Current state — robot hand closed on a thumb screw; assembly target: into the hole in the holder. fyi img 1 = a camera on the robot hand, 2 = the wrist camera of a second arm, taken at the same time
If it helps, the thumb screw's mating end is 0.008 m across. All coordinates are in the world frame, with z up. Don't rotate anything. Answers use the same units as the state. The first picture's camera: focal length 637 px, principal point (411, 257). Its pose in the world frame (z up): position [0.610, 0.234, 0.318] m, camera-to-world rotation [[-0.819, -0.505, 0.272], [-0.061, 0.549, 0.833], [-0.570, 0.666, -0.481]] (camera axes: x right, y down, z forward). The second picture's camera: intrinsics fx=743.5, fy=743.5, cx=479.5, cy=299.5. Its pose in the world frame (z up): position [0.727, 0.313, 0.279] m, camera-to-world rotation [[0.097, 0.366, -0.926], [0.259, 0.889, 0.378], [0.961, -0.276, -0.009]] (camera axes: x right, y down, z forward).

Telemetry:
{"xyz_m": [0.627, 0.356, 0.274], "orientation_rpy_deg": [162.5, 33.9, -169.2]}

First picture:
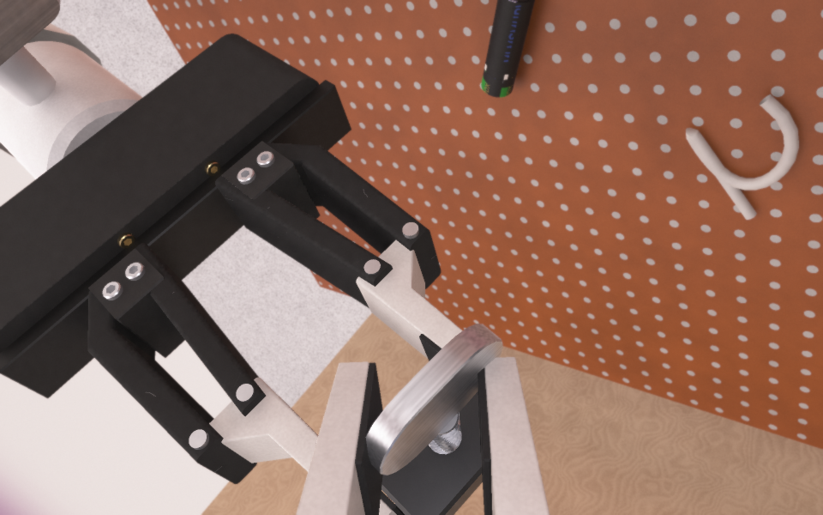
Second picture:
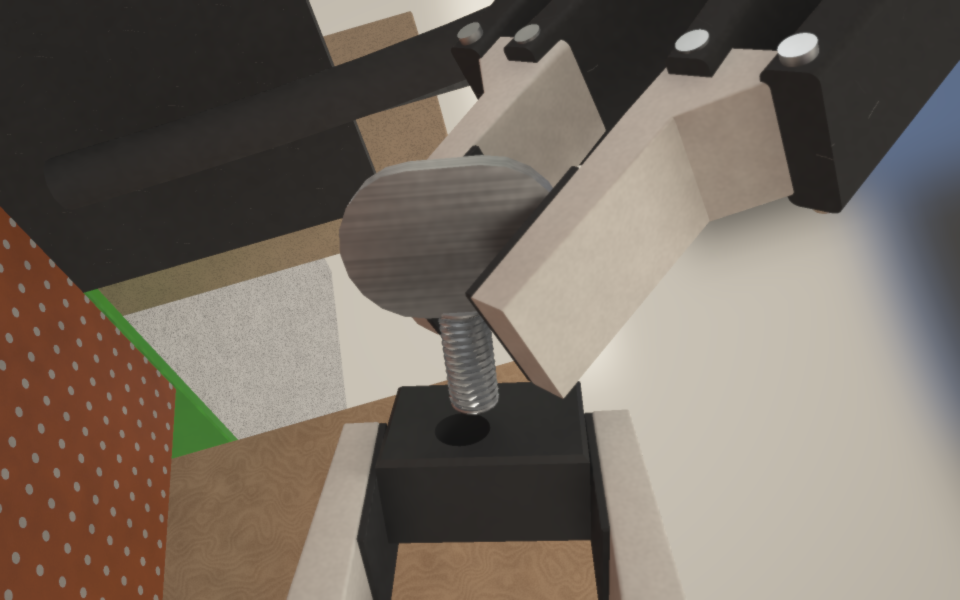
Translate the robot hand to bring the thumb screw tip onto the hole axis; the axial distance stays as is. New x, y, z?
[0.630, 0.356, 0.271]
